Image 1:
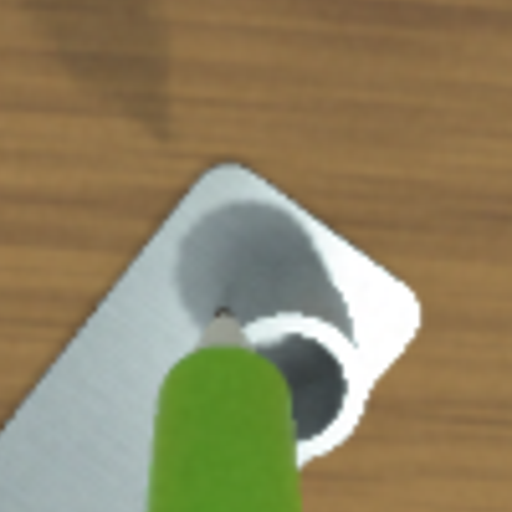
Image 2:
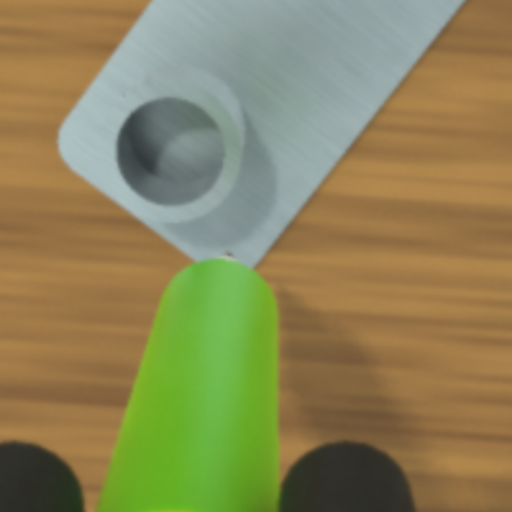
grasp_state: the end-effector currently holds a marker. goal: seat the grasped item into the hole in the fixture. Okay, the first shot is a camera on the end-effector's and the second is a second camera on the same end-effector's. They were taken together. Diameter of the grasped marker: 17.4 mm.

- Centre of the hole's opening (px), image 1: (287, 389)
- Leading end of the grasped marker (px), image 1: (223, 311)
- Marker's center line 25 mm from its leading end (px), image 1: (223, 371)
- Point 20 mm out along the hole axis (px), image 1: (292, 439)
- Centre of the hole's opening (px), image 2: (170, 152)
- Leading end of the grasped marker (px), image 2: (227, 257)
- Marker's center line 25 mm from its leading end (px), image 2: (221, 293)
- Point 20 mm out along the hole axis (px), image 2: (161, 171)
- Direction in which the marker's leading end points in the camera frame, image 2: [0.00, -0.28, 0.96]
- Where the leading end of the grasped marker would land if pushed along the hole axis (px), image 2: (229, 244)
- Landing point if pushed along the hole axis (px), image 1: (223, 290)
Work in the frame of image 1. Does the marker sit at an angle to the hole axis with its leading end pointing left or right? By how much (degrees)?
0.0°
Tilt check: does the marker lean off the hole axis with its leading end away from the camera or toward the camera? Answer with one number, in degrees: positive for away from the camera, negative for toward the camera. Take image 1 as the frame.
0.0
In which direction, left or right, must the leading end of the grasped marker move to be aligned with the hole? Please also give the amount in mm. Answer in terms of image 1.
9.2 mm right
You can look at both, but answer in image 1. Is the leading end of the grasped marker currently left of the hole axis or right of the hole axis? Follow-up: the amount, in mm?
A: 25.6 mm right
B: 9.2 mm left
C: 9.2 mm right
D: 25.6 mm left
B
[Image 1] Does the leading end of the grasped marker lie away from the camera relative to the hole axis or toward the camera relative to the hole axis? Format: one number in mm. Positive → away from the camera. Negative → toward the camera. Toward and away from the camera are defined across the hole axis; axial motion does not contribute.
-17.2
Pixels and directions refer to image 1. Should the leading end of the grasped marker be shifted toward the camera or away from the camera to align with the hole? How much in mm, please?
17.2 mm away
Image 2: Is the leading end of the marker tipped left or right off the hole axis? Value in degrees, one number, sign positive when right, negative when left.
0.0
